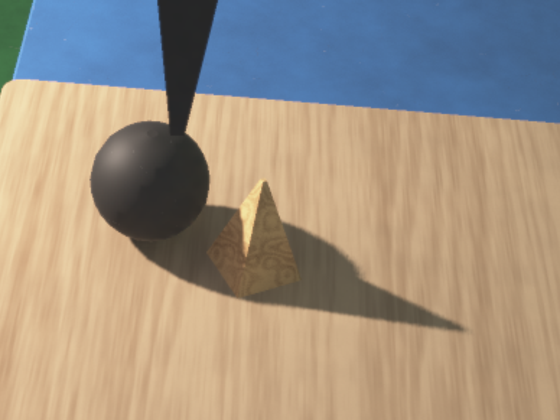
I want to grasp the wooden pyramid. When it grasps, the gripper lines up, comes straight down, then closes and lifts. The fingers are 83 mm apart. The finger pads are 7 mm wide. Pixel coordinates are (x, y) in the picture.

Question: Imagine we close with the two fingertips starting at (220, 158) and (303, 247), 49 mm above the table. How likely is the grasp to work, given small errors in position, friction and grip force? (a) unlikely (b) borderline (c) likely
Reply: c
